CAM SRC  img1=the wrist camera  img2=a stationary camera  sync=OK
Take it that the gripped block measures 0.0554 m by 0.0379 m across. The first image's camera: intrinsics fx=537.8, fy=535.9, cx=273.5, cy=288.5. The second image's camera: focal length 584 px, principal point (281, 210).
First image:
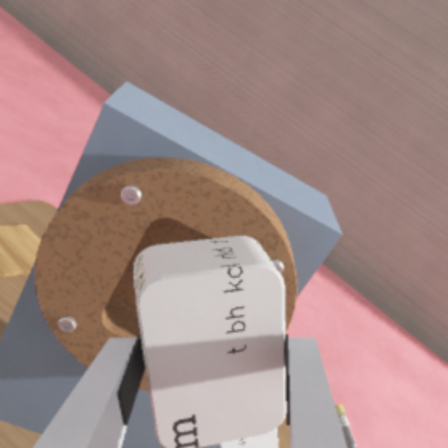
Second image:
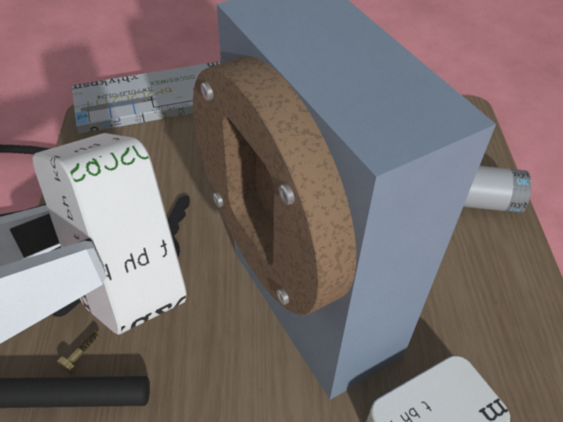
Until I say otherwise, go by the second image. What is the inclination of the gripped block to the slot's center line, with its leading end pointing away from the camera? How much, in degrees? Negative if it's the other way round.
12.5
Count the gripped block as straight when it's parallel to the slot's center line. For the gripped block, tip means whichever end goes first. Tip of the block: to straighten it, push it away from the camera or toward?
Toward
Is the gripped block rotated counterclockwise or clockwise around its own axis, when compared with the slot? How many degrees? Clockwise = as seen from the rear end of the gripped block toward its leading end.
Counterclockwise, 31.6 degrees
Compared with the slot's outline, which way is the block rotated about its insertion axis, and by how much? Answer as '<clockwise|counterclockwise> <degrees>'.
counterclockwise 31.6
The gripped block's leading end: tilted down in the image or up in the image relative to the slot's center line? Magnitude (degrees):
Down, 0.4 degrees
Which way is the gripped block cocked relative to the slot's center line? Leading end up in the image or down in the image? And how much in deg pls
Down, 0.4 degrees
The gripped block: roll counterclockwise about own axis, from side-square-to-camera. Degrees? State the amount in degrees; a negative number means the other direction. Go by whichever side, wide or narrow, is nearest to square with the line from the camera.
-18.1
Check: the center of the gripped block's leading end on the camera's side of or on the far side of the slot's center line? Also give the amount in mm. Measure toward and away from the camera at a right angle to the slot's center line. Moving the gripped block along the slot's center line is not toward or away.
Camera's side, 19 mm
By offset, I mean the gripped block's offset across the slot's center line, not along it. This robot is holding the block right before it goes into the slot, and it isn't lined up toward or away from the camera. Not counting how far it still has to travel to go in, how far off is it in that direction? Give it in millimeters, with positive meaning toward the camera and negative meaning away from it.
+19 mm
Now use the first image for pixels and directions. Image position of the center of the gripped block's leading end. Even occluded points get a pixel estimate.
(205, 323)
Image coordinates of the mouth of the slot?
(171, 292)
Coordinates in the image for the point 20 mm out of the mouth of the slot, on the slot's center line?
(165, 321)
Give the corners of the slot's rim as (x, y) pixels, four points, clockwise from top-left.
(156, 210), (251, 257), (184, 362), (95, 325)
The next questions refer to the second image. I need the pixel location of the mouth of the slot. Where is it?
(248, 194)
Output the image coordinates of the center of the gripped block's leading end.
(143, 216)
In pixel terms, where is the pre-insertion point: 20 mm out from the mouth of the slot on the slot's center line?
(200, 214)
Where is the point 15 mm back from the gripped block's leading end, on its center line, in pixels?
(100, 233)
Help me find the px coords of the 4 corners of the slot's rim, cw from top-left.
(221, 108), (274, 176), (273, 272), (229, 207)
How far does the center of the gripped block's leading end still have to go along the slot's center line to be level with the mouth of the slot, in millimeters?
42 mm
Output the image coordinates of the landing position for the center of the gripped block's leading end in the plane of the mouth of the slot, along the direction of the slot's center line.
(256, 171)
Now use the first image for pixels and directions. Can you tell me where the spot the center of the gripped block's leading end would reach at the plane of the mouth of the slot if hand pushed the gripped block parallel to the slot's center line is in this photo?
(210, 262)
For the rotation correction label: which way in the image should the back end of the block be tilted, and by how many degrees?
Left, 10.5°
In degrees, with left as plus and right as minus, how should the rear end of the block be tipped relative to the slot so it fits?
+10.5°
